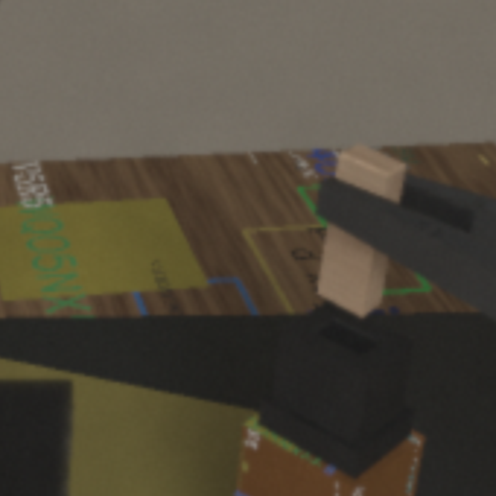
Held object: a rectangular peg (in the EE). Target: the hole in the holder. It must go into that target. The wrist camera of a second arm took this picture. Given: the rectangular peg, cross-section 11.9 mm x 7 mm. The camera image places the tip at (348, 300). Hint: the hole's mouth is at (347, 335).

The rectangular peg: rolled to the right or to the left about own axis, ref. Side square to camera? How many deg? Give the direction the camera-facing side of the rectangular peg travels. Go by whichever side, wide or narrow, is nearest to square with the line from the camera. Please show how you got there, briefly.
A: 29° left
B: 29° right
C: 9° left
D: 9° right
Across its tip, its midline runs from (327, 289) to (369, 311)
Square to the camera, that would run from (323, 295) to (373, 305)
So it's rolled about 29° to the left
So: A
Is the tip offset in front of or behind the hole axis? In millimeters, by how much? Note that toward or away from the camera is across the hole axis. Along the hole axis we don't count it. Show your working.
Tip at (348, 300), hole at (347, 335)
Gap along the axis ≈ 12.1 mm
Pushed straight in, it lands at (341, 347)
Its miss has a component of 12.4 px toward the viewer
Scale that way ≈ 2.42 px/mm
Offset = 12.4 / 2.42 = 5.1 mm
So: in front, 5.1 mm
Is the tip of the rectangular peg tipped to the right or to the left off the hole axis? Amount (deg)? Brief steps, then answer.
Tip at (348, 300)
30 mm back along its center line: (368, 182)
If it were straight, that would be at (365, 177)
The difference has a component of 3.6 px to the right
At about 4.86 px/mm, that's 3.6 / 4.86 = 0.7 mm
Its top leans asin(0.7 / 30) = 1° that way, so its tip points to the left
So: left, 1°
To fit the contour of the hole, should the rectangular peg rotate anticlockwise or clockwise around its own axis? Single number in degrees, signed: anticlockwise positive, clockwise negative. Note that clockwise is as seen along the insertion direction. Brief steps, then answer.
Across its tip, its midline runs from (327, 289) to (369, 311)
Matched to the hole, that would run from (328, 289) to (368, 311)
So it's rolled about 1° anticlockwise
So: -1
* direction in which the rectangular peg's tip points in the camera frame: [-0.08, 0.87, 0.48]
